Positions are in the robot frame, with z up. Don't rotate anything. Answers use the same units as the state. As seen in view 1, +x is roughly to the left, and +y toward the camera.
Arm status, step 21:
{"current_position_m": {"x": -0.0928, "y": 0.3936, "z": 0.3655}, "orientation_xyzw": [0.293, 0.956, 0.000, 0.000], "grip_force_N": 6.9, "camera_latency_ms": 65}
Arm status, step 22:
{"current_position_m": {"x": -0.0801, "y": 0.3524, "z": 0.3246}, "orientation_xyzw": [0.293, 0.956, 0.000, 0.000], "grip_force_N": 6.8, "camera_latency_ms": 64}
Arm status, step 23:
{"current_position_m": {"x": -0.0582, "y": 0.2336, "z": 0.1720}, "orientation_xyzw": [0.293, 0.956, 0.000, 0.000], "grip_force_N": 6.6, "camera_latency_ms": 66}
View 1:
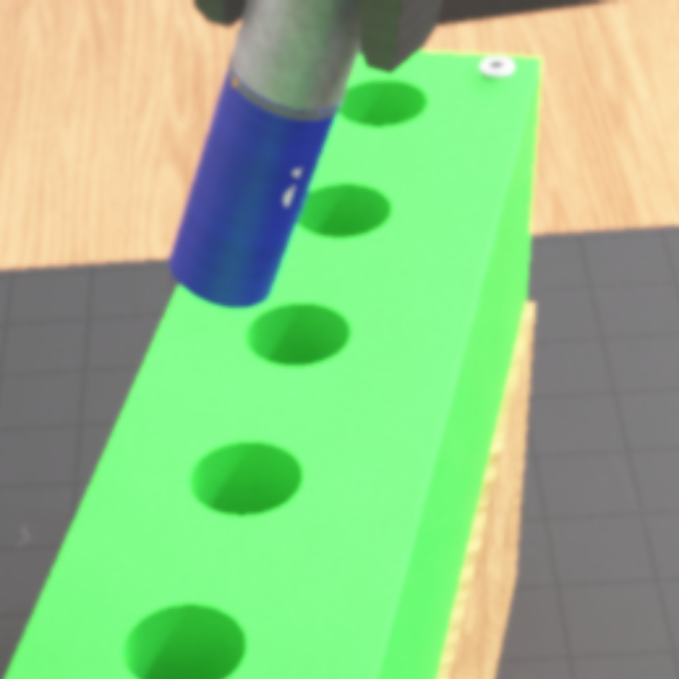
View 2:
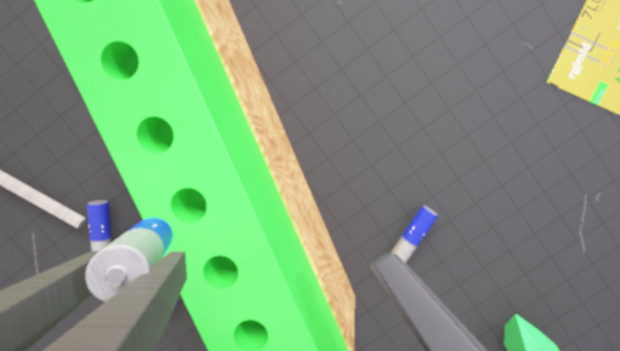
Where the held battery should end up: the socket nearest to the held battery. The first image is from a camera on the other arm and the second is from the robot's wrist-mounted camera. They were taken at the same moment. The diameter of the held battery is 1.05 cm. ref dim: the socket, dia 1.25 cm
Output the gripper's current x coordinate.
-0.0582 m

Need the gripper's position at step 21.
{"x": -0.0928, "y": 0.3936, "z": 0.3655}

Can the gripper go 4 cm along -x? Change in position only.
{"x": -0.0400, "y": 0.0000, "z": 0.0000}
